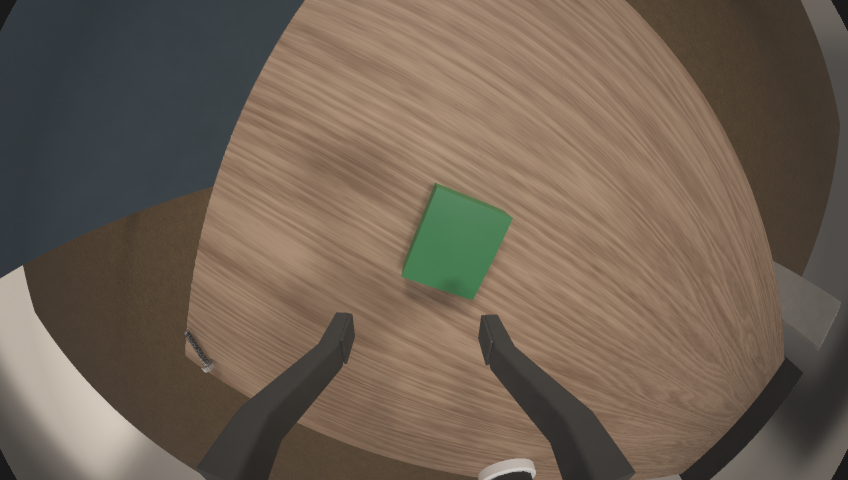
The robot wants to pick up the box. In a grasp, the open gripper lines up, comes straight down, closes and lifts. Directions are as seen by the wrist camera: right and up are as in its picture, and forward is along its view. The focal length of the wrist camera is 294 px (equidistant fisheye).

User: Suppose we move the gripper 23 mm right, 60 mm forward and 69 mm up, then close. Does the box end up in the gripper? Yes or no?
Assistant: No

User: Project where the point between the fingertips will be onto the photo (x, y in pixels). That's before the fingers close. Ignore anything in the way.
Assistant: (451, 207)

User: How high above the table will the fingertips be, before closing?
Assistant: 7 mm

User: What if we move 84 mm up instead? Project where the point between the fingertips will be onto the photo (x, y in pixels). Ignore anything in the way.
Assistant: (416, 164)

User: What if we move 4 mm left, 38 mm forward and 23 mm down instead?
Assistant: (411, 342)

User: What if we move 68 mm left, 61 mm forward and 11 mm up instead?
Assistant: (327, 285)
